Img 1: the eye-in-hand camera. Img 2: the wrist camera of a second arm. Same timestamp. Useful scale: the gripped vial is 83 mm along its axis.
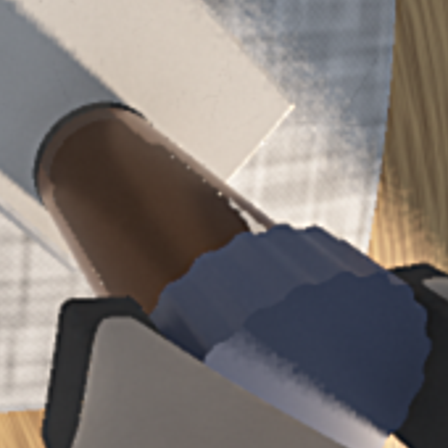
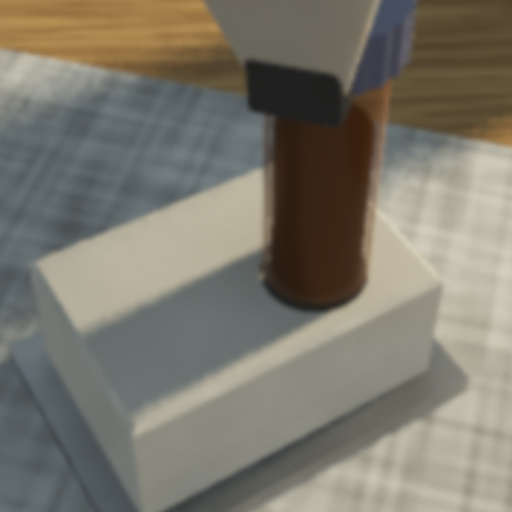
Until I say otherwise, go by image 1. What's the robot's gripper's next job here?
It's lined up and straight, so slide it straight in.
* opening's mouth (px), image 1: (99,167)
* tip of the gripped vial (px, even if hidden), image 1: (102,171)
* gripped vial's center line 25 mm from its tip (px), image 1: (141,217)
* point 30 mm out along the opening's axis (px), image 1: (147,222)
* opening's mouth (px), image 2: (314,269)
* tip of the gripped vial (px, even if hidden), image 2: (315,265)
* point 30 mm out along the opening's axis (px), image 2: (319,185)
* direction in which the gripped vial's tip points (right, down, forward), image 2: [-0.04, 0.70, 0.72]
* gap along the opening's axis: 1 mm
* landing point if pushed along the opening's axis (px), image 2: (315,269)
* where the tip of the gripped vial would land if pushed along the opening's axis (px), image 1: (100,168)
